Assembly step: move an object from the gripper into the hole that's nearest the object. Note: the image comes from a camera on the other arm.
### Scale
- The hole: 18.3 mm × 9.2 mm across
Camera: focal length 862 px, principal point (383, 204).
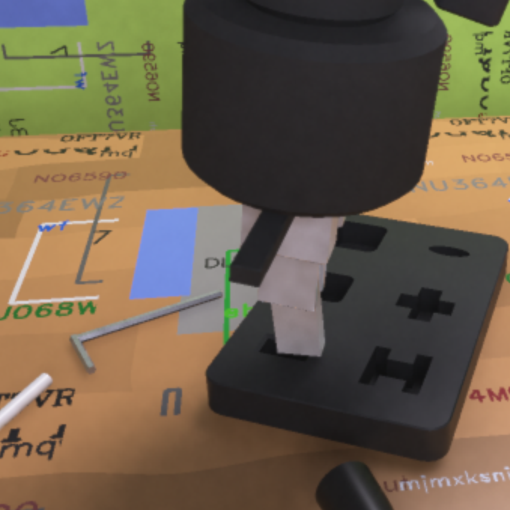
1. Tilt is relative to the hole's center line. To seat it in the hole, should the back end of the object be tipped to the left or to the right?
right

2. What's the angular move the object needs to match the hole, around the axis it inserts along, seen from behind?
7 degrees clockwise

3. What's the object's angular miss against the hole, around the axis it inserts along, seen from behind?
7 degrees counterclockwise

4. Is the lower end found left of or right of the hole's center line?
Right

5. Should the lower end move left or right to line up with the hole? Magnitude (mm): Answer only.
Left, 6 mm

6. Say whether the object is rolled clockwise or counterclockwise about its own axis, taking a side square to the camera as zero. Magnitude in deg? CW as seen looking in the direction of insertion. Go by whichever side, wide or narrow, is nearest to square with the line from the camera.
Clockwise, 18°

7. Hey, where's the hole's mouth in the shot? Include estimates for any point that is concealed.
(285, 346)

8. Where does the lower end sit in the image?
(301, 347)

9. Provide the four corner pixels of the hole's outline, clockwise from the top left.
(267, 335), (312, 344), (303, 358), (258, 349)

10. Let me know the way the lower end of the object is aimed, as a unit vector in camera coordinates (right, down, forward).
[0.03, 0.82, 0.57]

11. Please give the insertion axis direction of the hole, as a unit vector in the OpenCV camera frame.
[-0.02, 0.88, 0.47]

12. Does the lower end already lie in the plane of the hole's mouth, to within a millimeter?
Yes

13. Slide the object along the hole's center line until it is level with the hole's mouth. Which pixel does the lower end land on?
(301, 349)

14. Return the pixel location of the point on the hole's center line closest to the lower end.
(285, 345)
